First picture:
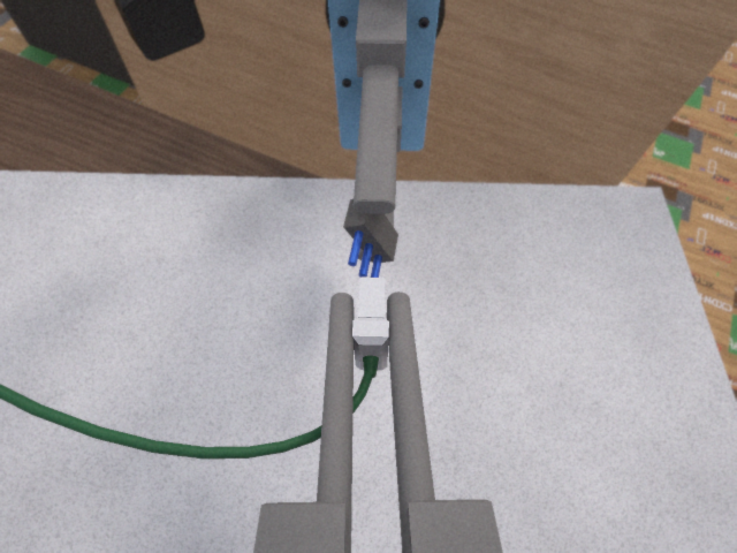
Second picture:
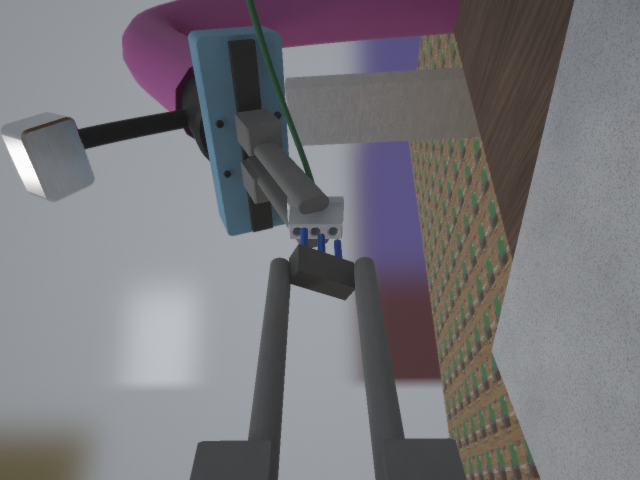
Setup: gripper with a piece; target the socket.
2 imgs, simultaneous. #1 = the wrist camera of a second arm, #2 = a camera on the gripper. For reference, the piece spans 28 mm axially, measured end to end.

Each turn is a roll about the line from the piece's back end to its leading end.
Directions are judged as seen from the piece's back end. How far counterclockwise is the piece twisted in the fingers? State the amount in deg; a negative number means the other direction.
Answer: -27

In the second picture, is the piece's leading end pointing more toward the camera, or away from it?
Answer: away

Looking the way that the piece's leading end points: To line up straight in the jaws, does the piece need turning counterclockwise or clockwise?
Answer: counterclockwise

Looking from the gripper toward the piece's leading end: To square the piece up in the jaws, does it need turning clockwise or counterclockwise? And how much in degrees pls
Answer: counterclockwise, 27 deg
